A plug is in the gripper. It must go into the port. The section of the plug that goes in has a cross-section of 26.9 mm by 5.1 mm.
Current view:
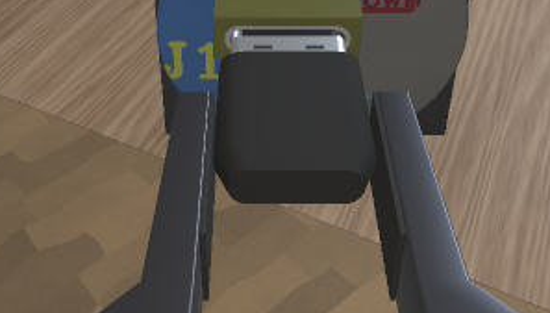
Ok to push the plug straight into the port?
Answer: Yes. It's lined up and straight, so push it straight in.

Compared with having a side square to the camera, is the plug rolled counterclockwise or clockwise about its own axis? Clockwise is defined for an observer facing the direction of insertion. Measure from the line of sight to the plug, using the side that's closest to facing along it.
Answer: Clockwise

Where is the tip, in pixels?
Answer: (287, 43)

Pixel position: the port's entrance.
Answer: (287, 39)

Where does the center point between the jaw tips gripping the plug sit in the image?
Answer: (292, 124)

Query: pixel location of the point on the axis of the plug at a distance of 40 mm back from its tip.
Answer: (295, 177)

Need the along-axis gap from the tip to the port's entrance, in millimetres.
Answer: 1.5 mm

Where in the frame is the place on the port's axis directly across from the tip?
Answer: (287, 43)

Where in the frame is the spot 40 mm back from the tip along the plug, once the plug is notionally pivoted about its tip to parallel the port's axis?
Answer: (294, 177)

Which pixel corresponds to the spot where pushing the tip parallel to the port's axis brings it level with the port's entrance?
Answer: (287, 39)
